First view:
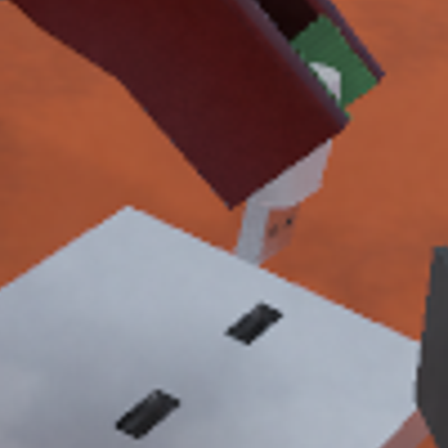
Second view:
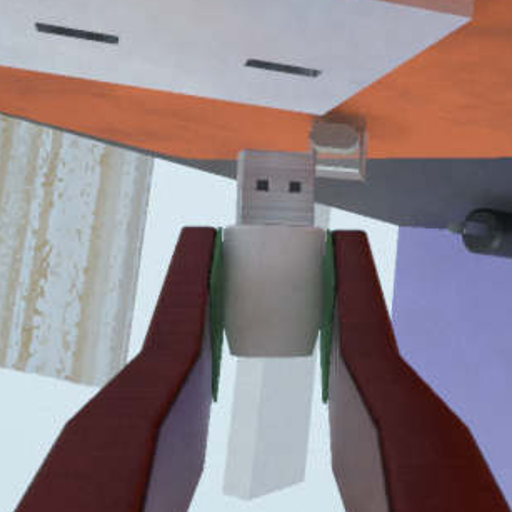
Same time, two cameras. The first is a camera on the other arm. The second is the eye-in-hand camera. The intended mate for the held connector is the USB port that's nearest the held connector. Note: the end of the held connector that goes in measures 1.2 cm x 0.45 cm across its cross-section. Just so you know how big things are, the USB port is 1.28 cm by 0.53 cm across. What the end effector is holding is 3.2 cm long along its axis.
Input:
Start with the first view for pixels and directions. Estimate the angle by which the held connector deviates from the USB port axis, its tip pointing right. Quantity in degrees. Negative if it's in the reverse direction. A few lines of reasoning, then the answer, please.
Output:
Tip at [262, 250]
10 mm back along its center line: [275, 198]
If it were straight, that would be at [273, 200]
The difference has a component of 1.6 px right
At about 6.09 px/mm, that's 1.6 / 6.09 = 0.3 mm
Its tail end leans asin(0.3 / 10) = 2° that way, so its tip points left
So: -2

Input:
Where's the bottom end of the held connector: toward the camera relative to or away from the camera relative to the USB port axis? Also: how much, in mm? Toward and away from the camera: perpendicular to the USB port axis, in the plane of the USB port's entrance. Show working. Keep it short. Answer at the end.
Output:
The first view: tip at [262, 250], USB port at [254, 323]
The second view: tip at [276, 152], USB port at [283, 68]
Let g be the gap along the axis, d the offset away from the first view's camera, and s the offset to the right in the first view
s ≈ -1.4 mm
In the first view it looks 12.3 mm out along the axis: 0.82 g + 0.58 d = 12.3
In the second view it looks 0.4 mm across the axis (right is positive): 0.98 d + 0.22 s = 0.4
Solving: g = 14.5 mm, d = 0.7 mm
So: Away, 0.7 mm

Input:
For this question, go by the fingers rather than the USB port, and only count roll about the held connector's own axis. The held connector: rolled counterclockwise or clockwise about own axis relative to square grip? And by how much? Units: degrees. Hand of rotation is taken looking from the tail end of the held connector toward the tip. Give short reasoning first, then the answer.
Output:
Across its tip, its midline runs from [251, 245] to [273, 256]
Square in the fingers, that would run from [249, 246] to [274, 255]
So it's rolled about 13° clockwise
So: Clockwise, 13 degrees

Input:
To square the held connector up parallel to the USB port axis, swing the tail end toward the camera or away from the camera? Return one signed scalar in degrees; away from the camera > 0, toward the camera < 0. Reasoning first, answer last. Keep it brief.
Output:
If it were straight, the held connector would be seen about 58° from end-on
It's seen about 62° from end-on
Its tail end leans 62 - 58 = 4° away from the camera, so its tip points toward the camera
So: -4
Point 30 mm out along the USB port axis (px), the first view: [287, 176]
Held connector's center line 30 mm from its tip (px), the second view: [271, 342]
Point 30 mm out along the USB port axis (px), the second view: [263, 247]
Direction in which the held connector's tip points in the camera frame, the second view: [0.02, -0.99, 0.16]
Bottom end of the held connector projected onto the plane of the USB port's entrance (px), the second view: [286, 66]
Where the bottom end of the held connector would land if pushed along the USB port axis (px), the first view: [247, 319]

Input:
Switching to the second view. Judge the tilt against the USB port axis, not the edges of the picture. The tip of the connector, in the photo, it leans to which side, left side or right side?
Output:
left

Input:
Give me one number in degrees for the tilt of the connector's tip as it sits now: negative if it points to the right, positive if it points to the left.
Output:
+5°
